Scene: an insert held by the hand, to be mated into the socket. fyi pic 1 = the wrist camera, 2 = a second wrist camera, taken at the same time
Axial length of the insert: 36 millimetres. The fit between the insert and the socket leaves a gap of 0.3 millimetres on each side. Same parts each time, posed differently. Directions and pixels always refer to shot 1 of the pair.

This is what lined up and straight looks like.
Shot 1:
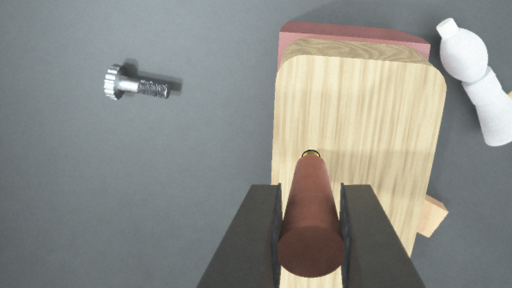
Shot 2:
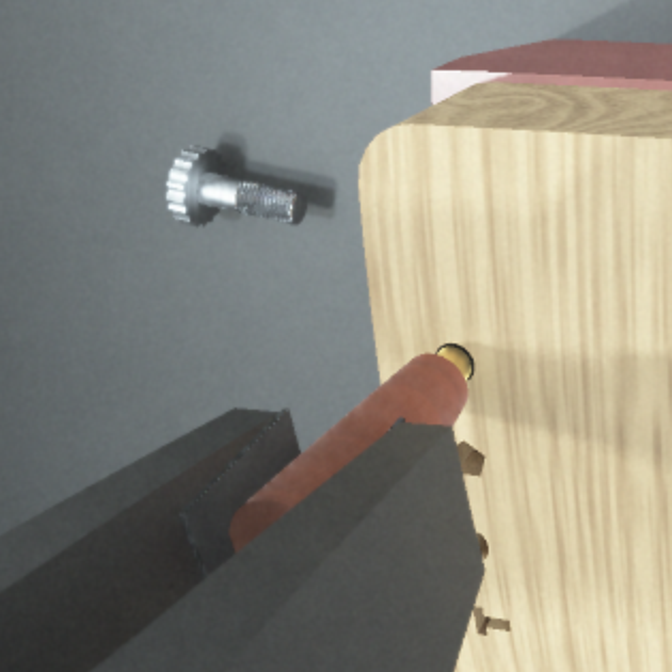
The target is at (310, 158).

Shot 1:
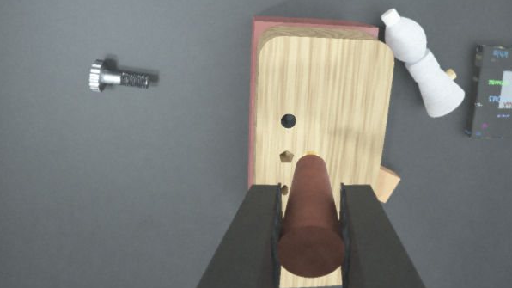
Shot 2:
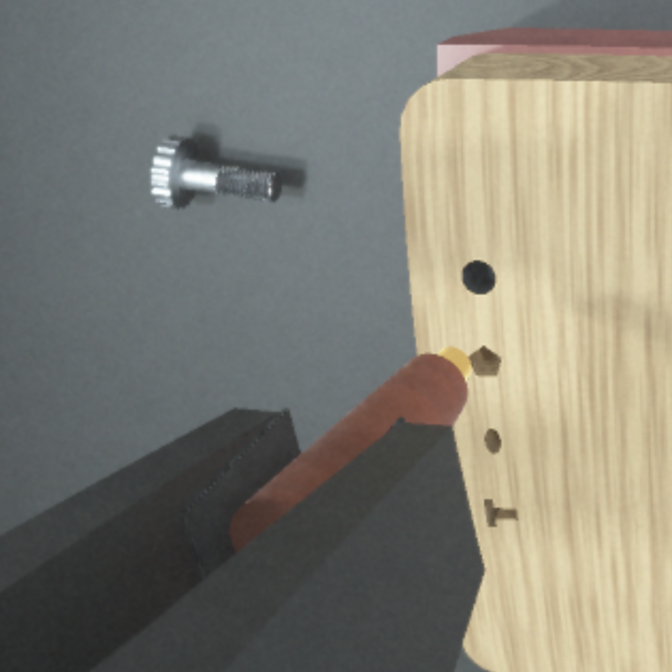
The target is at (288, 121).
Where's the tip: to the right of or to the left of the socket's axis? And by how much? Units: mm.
right, 2.8 mm

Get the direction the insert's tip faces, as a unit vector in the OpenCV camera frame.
[0.00, -0.31, 0.95]

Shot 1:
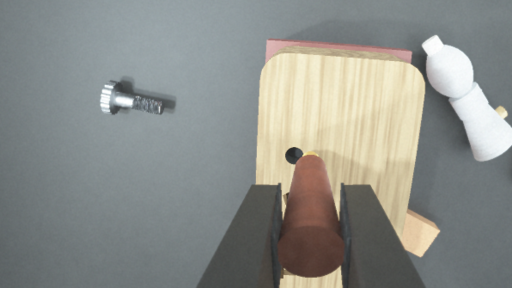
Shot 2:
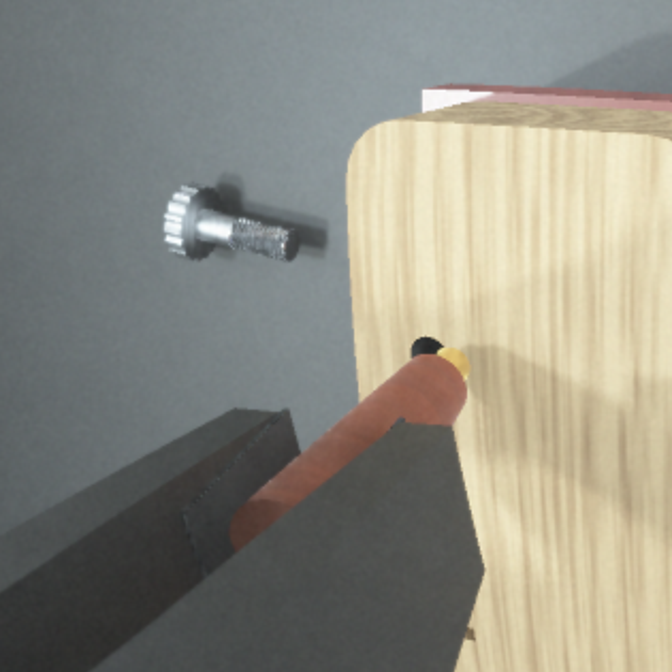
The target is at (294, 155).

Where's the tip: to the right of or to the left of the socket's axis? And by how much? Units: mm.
right, 4.0 mm

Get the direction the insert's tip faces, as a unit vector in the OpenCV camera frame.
[0.00, -0.30, 0.95]

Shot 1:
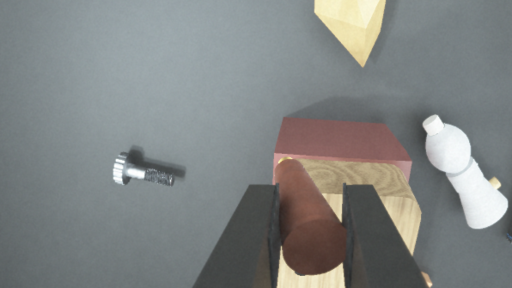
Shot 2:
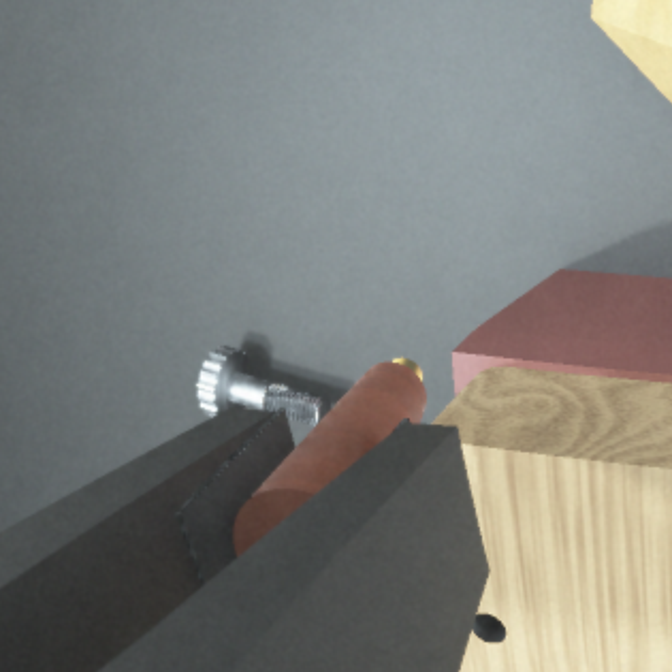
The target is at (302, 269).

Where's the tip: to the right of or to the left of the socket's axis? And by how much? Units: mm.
left, 6.0 mm

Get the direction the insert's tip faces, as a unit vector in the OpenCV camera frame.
[-0.20, -0.24, 0.95]
